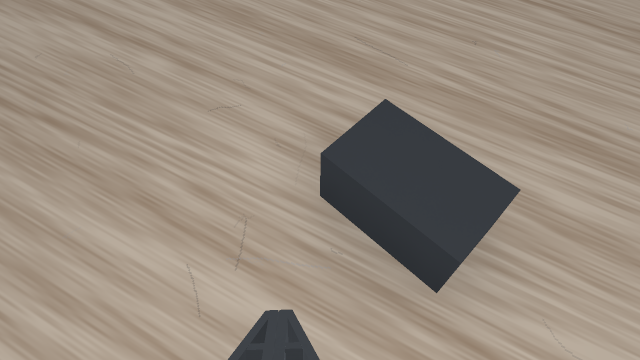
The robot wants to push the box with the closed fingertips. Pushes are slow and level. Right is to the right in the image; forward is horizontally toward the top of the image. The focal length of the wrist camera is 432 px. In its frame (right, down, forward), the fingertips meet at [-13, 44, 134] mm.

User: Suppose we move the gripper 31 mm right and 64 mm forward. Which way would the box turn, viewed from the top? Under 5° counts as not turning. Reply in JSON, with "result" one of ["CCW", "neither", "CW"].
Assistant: {"result": "CW"}
